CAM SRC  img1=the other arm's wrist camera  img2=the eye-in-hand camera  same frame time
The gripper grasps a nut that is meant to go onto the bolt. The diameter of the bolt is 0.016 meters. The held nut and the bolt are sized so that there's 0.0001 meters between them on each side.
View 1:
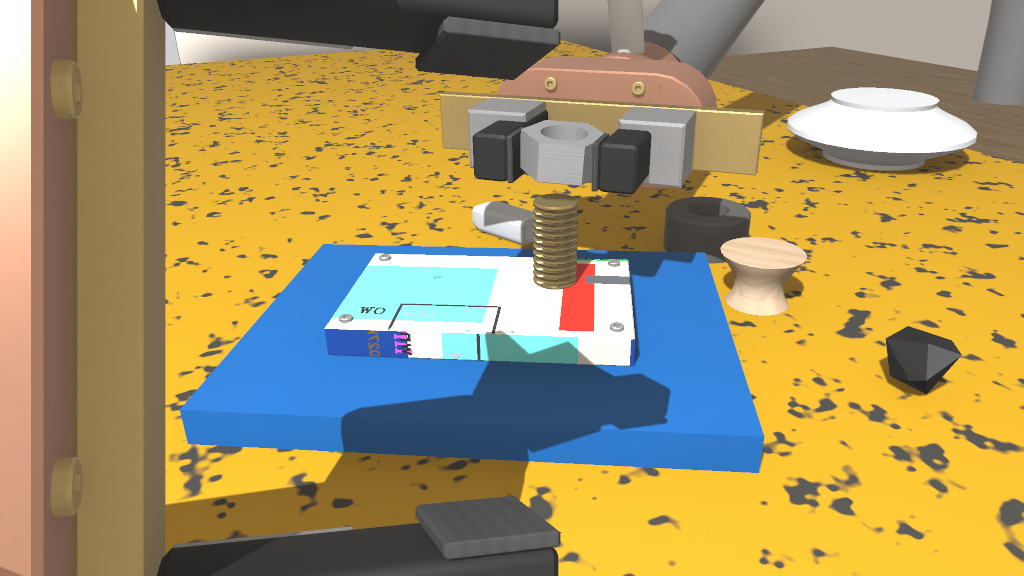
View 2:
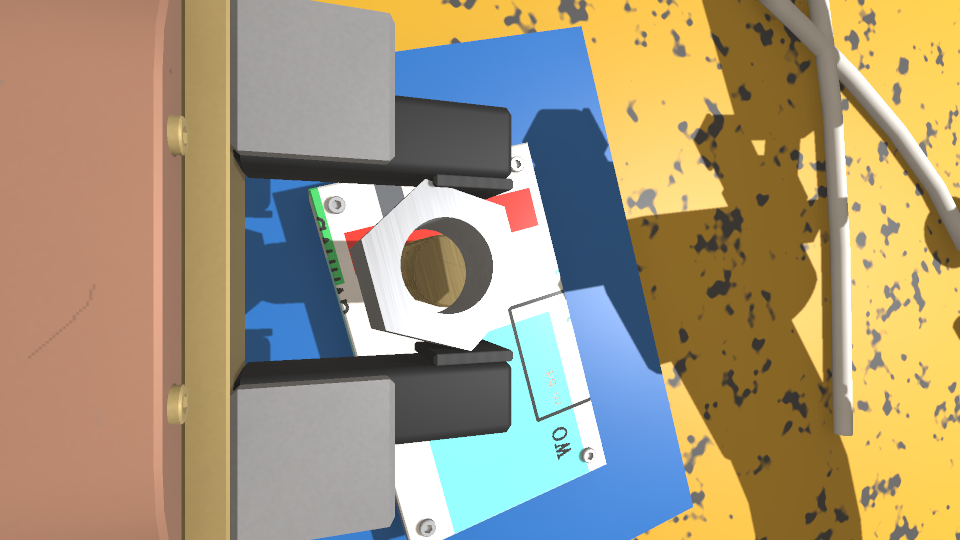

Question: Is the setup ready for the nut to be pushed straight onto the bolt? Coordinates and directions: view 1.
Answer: No. Swing the nut's rear end 4 degrees left and 4 degrees farther from the camera, pivoting on its leading end. Move the nut 0.0020 m left and 0.0069 m closer to the camera. Then push it straight on.
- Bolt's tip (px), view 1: [555, 200]
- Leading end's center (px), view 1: [561, 170]
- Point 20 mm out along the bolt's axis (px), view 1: [555, 142]
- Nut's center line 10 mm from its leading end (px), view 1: [563, 142]
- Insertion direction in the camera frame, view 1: [0.02, 0.90, 0.43]
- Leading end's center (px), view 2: [426, 271]
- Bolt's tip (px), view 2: [450, 270]
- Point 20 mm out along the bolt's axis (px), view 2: [481, 270]
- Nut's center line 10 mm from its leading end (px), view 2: [441, 267]
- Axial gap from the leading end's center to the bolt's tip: 0.0083 m
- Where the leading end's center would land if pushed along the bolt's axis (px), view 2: [416, 271]
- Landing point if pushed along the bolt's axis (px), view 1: [561, 193]
